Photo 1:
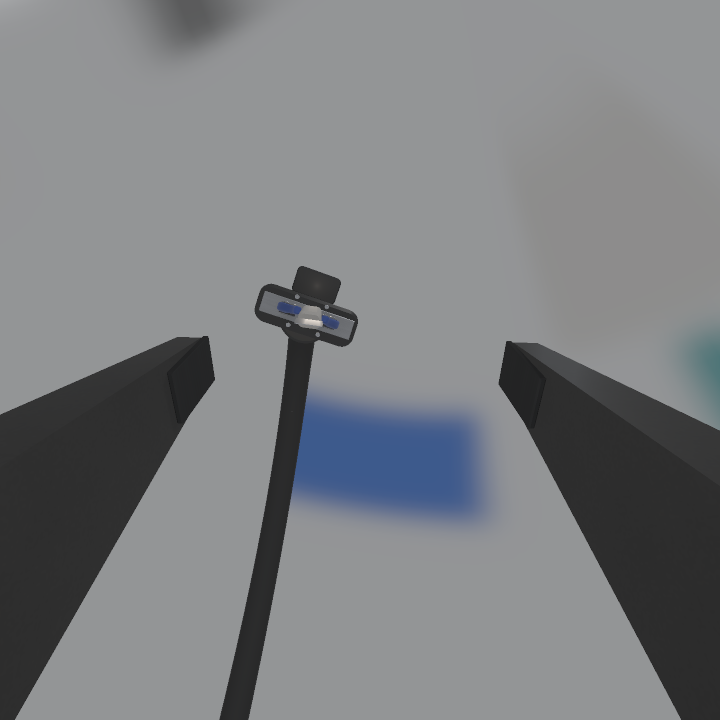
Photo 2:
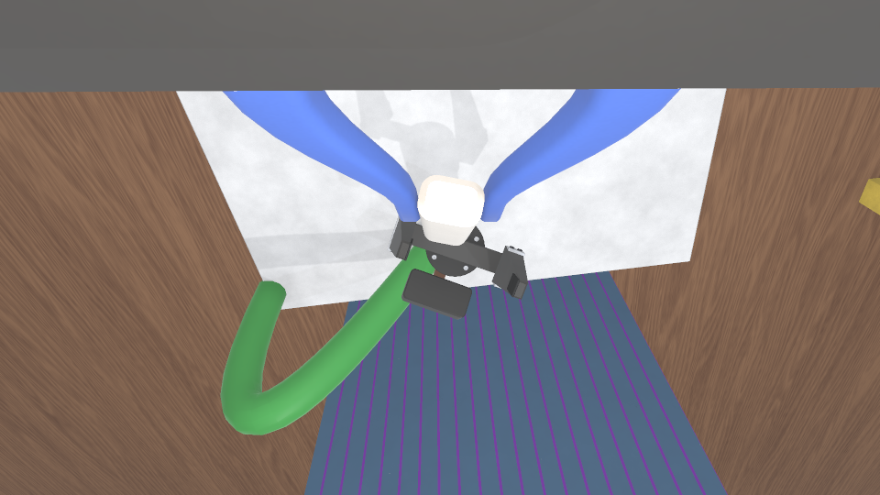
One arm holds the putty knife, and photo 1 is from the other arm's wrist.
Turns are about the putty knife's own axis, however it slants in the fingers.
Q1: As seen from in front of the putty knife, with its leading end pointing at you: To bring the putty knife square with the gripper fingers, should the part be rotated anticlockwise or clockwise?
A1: Clockwise
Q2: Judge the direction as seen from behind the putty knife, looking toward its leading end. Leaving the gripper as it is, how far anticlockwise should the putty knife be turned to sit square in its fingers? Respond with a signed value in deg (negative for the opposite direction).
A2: 11
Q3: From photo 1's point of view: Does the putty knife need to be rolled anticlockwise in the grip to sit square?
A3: No
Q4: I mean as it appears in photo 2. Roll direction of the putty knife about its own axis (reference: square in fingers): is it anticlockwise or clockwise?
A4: Clockwise
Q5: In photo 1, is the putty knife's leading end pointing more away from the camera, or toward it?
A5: Toward
